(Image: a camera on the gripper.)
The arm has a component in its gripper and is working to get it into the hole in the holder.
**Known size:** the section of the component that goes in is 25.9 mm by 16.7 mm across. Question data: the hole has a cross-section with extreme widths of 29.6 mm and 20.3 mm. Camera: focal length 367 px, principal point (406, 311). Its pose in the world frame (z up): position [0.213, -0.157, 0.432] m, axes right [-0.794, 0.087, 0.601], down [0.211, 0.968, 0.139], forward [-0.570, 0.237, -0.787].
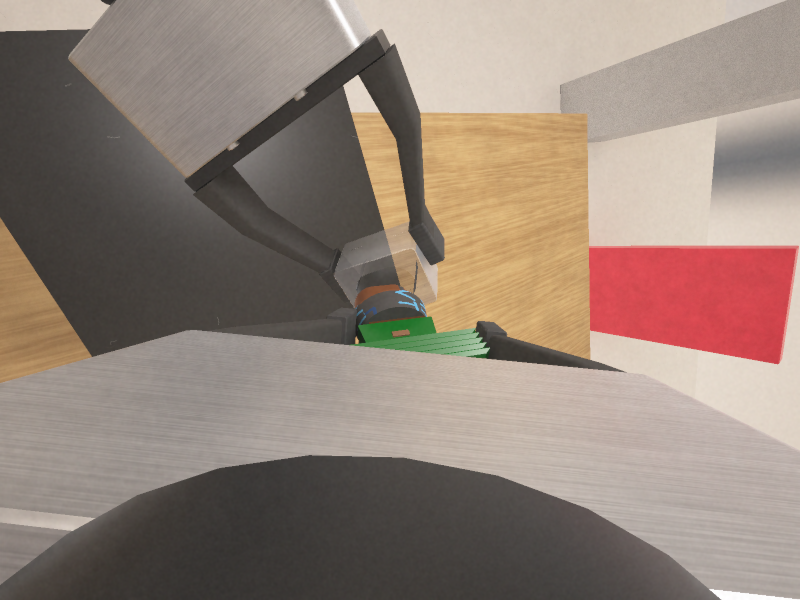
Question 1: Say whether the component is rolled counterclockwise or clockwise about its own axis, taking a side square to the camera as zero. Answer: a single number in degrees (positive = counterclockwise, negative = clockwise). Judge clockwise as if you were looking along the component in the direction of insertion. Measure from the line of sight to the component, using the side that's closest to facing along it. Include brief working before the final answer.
Across its leading end, its midline runs from (355, 303) to (406, 297)
Square to the camera, that would run from (357, 310) to (405, 290)
So it's rolled about 19° clockwise
=> -19

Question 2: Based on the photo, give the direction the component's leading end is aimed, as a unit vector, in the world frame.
[-0.36, -0.36, -0.86]

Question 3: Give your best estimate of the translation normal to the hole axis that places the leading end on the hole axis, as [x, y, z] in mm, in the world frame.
[-0.4, -2.0, 1.8]

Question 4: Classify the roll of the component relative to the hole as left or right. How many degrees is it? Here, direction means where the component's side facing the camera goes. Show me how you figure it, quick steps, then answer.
Across its leading end, its midline runs from (355, 303) to (406, 297)
Matched to the hole, that would run from (358, 312) to (404, 288)
So it's rolled about 26° right
=> right, 26 degrees

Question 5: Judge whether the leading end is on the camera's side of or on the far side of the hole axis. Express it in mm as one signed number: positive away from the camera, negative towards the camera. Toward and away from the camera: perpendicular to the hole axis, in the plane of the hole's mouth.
2.6

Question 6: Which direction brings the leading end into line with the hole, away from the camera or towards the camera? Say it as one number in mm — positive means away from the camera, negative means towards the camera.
-2.6

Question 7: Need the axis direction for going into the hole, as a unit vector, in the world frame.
[-0.63, -0.44, -0.64]

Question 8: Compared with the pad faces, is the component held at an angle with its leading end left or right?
left

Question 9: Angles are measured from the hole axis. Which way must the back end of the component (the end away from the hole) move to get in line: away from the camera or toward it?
Away from the camera

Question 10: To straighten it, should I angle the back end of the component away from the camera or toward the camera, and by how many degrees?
Away from the camera, 11 degrees

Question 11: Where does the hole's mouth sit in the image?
(385, 287)

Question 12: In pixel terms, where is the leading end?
(381, 300)

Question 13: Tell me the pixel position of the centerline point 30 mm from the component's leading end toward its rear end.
(397, 338)

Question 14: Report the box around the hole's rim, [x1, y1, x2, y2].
[356, 267, 415, 306]

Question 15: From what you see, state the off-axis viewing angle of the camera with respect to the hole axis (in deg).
38 degrees

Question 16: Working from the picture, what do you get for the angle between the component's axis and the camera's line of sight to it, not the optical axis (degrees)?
34 degrees

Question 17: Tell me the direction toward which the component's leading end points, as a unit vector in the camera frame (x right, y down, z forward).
[-0.26, -0.54, 0.80]

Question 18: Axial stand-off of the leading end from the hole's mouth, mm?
6.7 mm

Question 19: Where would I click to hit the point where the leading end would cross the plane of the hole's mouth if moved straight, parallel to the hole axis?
(383, 291)

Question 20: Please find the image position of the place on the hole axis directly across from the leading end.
(384, 296)

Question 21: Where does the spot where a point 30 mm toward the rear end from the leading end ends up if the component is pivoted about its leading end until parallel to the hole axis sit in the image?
(372, 346)
